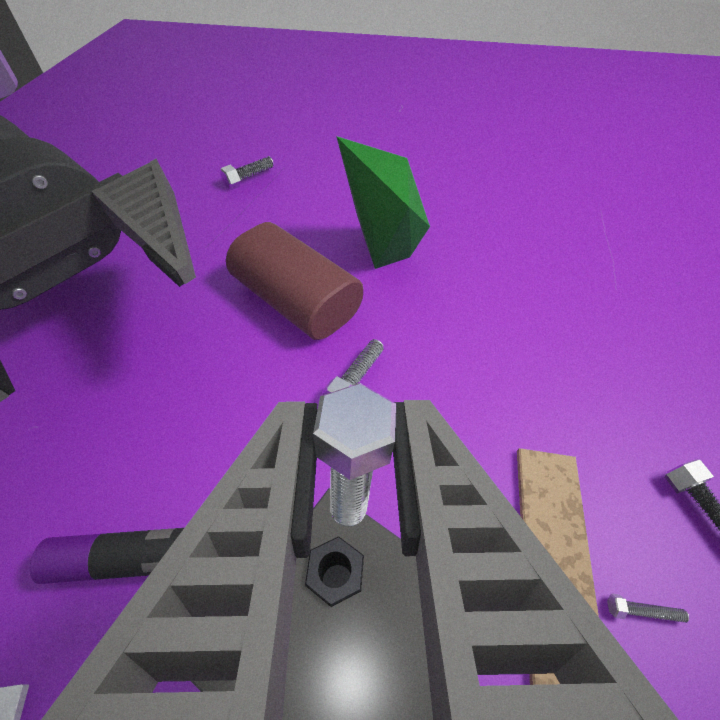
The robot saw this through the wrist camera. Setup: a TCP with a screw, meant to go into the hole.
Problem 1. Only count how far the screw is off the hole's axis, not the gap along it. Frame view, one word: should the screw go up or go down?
down

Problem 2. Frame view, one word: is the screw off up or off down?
up

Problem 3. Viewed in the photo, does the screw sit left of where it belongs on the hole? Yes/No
No

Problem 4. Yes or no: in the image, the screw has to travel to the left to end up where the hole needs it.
Yes

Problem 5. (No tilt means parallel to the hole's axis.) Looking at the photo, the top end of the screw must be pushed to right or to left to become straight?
left

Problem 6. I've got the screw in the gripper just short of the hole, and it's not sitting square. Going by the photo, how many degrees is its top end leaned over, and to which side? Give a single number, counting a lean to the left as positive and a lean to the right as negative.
-3°

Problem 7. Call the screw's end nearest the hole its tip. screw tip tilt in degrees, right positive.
-3

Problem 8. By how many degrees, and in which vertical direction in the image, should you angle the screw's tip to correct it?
6° up

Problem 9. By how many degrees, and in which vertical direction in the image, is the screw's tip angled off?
6° down

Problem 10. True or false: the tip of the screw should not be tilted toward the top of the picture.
False
